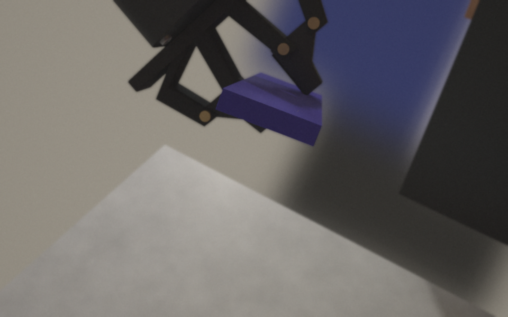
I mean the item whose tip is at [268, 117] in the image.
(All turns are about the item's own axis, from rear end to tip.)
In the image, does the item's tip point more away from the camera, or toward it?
Toward
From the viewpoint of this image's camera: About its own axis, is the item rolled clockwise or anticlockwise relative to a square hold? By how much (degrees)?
Anticlockwise, 30 degrees
